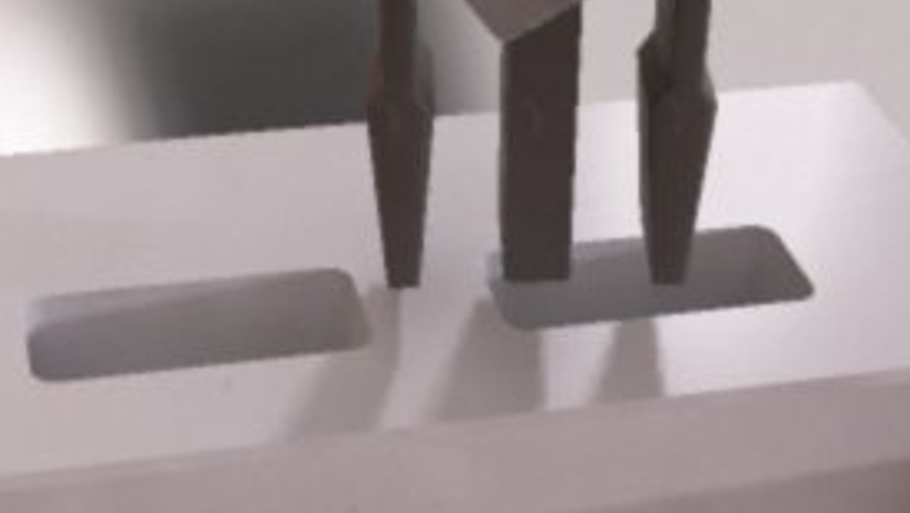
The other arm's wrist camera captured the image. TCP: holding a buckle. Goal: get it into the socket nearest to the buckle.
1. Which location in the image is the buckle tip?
(532, 250)
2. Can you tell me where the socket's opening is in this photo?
(645, 275)
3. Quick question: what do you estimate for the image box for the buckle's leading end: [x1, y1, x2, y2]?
[386, 214, 686, 289]
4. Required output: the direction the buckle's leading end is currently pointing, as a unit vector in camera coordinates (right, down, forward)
[0.01, 0.77, 0.64]
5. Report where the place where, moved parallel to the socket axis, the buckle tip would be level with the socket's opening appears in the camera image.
(528, 288)
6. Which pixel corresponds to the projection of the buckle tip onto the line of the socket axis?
(651, 237)
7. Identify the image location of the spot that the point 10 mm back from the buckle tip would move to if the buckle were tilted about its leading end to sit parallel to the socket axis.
(547, 97)
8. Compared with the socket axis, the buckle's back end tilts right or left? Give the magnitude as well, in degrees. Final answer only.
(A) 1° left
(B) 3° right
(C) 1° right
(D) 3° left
D
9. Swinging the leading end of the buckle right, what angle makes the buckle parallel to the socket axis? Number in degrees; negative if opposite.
-3
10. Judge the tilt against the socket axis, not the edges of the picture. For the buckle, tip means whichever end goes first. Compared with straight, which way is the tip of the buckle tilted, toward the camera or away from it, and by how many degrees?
Toward the camera, 2°
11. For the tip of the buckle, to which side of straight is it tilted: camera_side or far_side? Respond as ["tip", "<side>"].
["tip", "camera_side"]
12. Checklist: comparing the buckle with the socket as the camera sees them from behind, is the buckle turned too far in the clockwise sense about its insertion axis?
Yes
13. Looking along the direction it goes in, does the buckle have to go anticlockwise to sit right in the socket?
Yes
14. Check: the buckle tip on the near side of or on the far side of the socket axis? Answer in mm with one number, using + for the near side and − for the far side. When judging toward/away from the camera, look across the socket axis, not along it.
2.8
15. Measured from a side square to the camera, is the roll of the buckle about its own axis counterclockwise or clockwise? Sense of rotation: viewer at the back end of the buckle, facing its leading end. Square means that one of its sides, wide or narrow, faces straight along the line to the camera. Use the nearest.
Counterclockwise
